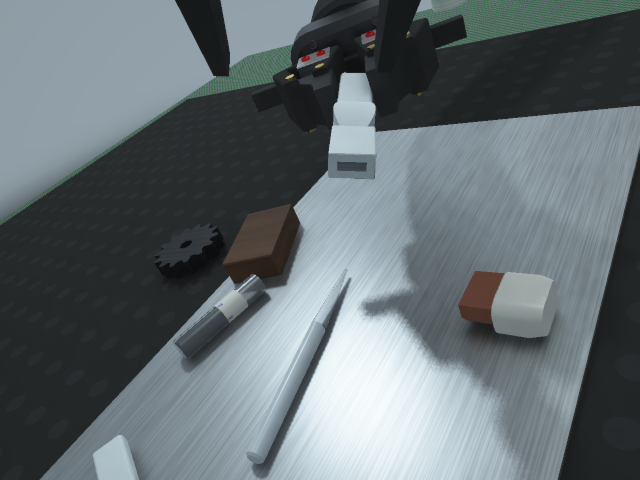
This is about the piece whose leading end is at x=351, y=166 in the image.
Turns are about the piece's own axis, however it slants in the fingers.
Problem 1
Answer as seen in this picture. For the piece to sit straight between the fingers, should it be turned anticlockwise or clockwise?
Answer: anticlockwise

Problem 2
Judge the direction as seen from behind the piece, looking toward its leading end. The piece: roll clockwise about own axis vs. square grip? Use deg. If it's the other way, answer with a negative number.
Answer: -20.6

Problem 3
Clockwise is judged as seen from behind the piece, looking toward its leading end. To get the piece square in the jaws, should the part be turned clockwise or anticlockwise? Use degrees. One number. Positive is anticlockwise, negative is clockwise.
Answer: -20.6

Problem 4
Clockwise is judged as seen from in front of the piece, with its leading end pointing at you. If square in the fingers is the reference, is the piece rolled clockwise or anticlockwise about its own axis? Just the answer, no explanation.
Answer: clockwise
